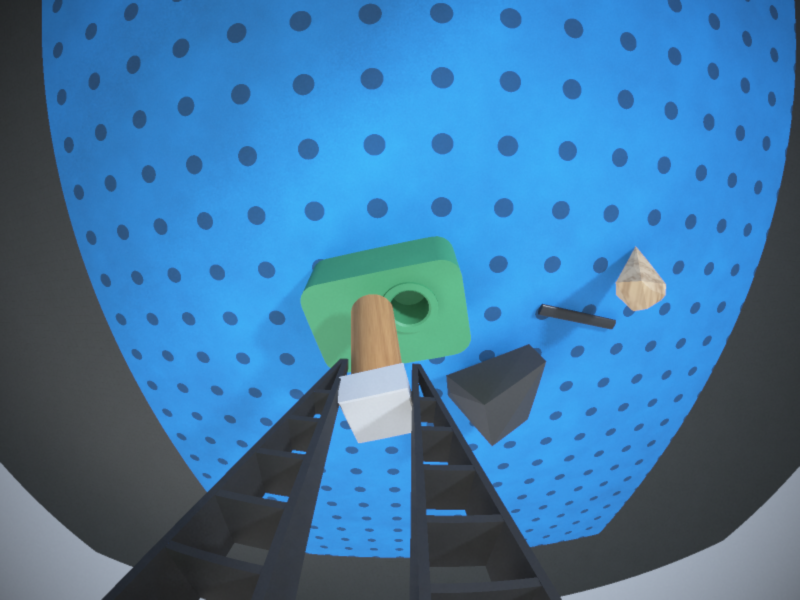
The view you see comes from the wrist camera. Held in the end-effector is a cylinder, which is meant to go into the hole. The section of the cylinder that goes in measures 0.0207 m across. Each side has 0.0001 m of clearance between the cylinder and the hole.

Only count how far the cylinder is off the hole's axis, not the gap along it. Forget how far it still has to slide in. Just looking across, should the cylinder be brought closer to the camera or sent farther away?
farther away
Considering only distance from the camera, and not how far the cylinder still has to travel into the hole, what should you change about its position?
Move it farther from the camera
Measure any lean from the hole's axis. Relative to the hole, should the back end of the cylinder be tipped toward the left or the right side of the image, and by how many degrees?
Toward the left side, 6.1 degrees
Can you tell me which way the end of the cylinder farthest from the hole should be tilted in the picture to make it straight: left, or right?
Left
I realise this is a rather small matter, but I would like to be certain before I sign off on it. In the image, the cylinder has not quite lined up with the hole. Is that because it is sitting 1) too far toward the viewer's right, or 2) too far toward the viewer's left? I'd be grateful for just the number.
2
